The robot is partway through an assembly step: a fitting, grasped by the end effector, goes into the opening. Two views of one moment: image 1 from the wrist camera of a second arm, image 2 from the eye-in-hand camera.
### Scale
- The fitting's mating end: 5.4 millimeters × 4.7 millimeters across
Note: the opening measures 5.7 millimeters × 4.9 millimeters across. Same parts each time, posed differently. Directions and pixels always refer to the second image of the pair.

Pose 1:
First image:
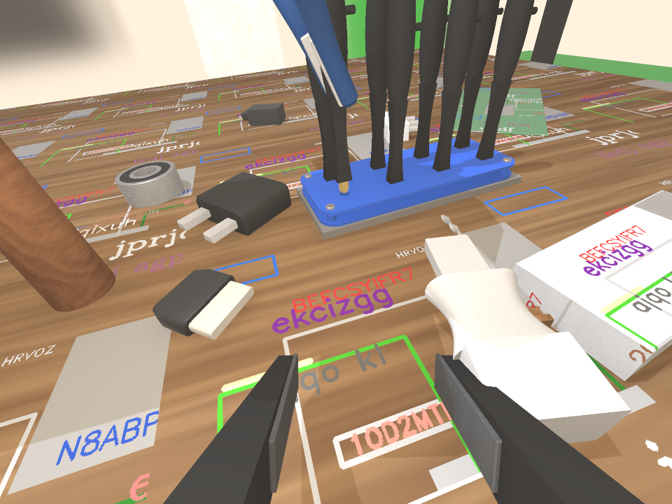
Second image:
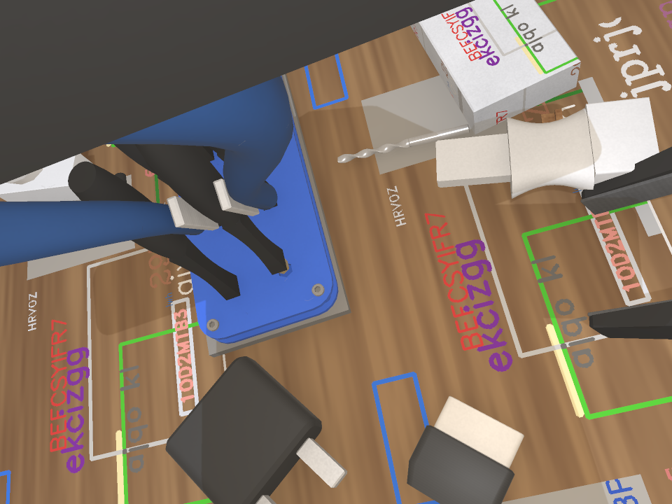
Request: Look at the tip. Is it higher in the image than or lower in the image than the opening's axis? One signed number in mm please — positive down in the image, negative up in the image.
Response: 0.0
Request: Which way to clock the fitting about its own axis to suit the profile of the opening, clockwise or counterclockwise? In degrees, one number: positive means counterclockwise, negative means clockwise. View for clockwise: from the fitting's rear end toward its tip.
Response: 0
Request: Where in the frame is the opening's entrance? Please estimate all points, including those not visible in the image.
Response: [285, 269]

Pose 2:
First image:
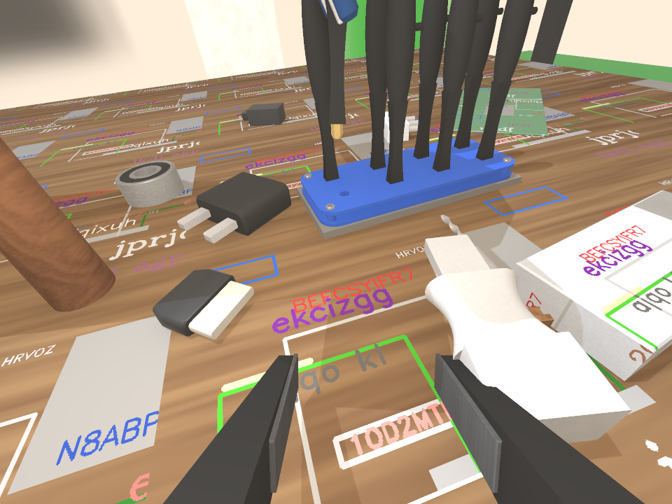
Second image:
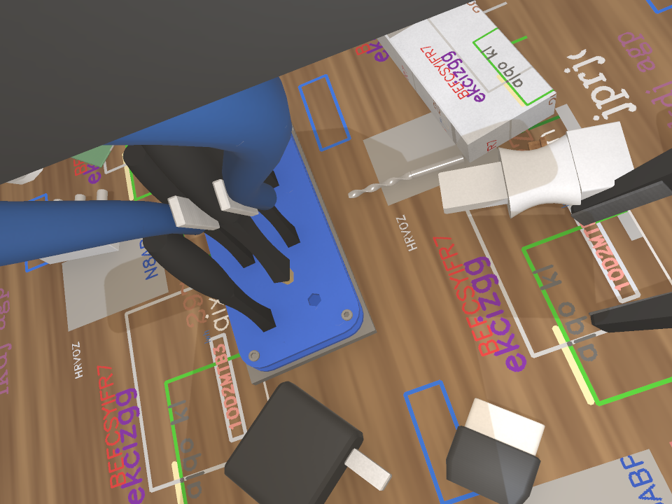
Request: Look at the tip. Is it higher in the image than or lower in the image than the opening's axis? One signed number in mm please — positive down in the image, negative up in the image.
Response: 1.6
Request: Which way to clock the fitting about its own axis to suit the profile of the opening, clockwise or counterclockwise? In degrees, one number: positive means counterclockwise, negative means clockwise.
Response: 17
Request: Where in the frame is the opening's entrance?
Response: [314, 299]

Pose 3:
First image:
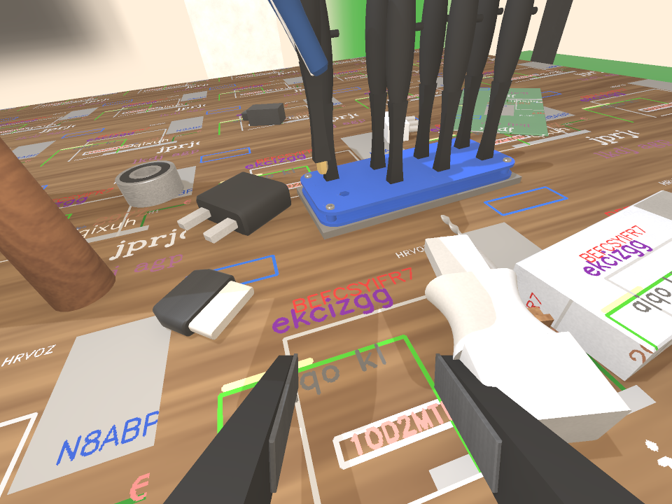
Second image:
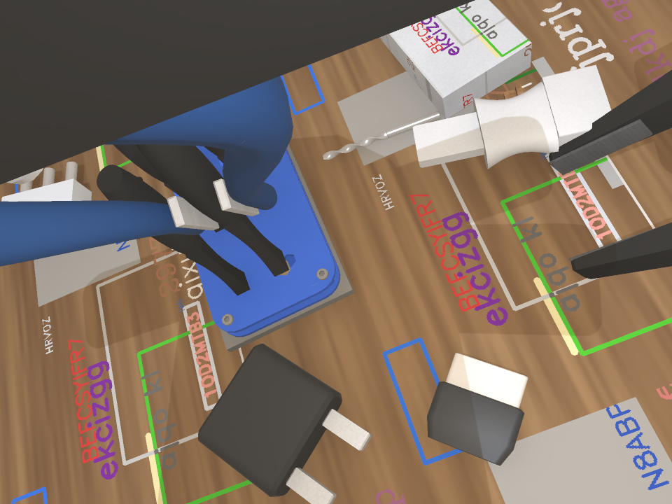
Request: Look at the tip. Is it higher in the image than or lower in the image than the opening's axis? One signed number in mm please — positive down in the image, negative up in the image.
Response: 9.3
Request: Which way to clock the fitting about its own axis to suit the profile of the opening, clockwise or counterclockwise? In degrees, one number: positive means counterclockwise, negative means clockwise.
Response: 0
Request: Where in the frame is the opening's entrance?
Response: [288, 260]

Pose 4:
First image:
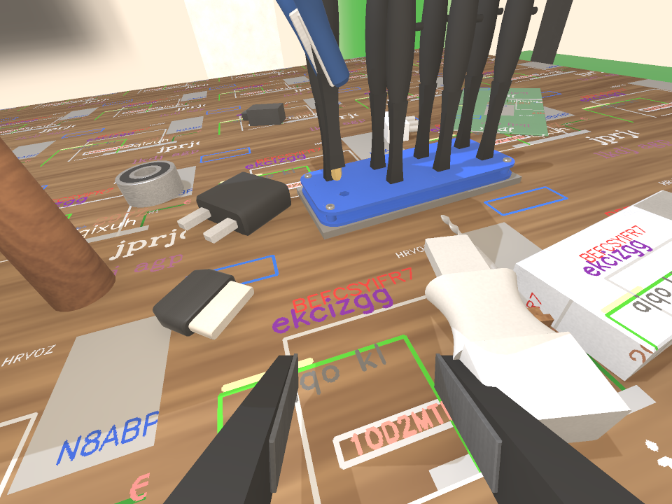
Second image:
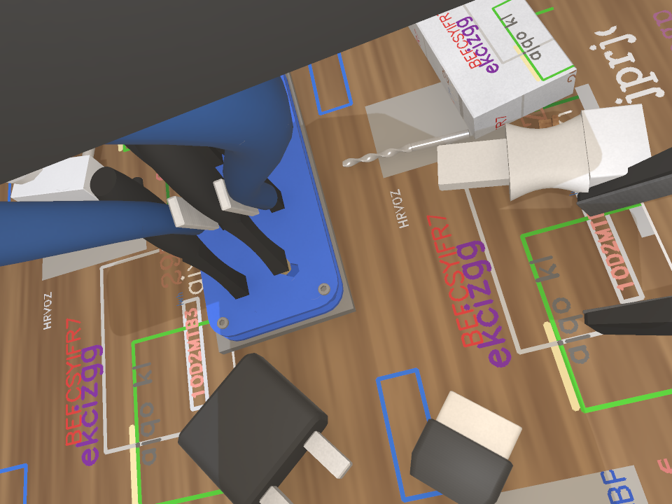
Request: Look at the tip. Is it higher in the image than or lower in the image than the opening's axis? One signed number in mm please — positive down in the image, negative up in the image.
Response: 3.2
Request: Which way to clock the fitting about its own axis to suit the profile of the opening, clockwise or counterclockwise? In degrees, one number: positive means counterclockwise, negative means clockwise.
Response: 0
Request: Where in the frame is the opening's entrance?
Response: [292, 270]

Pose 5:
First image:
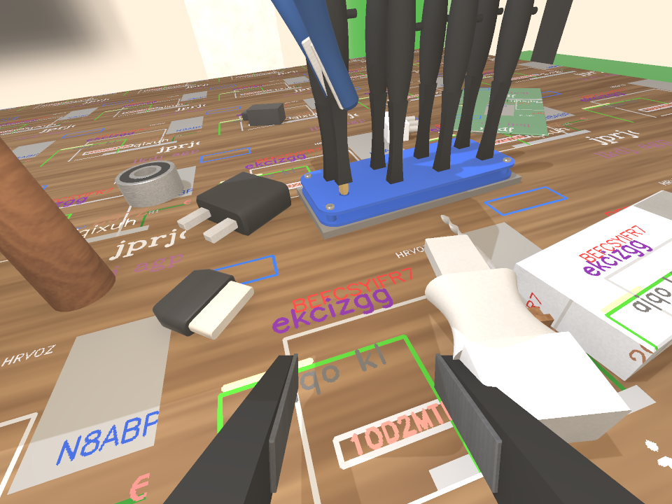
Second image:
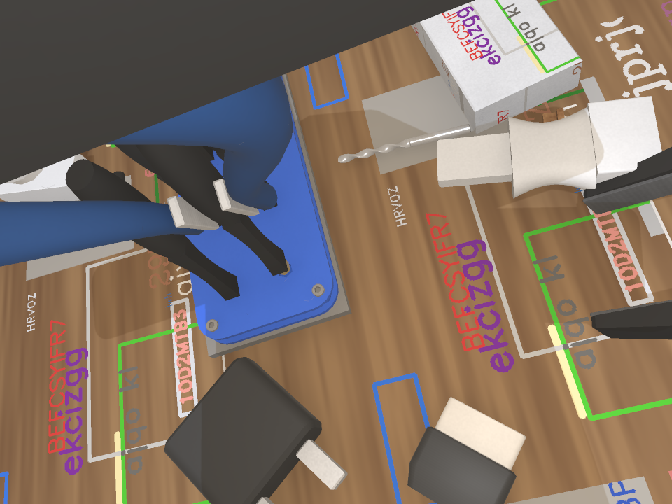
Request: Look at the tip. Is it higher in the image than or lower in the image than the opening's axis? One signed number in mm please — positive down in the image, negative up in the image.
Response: 0.0
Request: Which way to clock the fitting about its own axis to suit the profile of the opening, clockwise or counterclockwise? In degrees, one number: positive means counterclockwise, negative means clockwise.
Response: 0
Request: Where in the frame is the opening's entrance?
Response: [284, 270]

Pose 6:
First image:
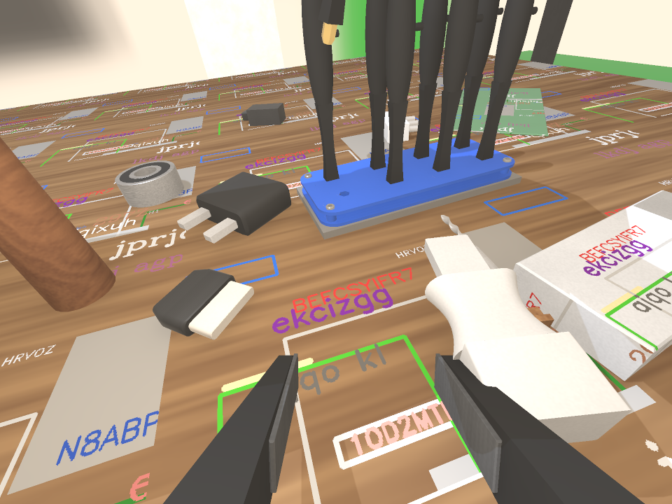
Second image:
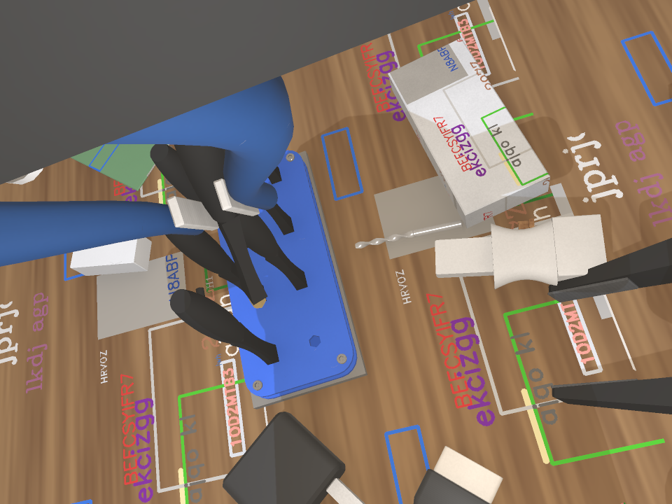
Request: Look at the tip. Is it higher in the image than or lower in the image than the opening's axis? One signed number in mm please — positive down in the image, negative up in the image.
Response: 2.3
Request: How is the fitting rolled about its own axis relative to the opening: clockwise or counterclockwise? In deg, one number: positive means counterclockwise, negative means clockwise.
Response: 23
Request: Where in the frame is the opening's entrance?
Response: [314, 341]
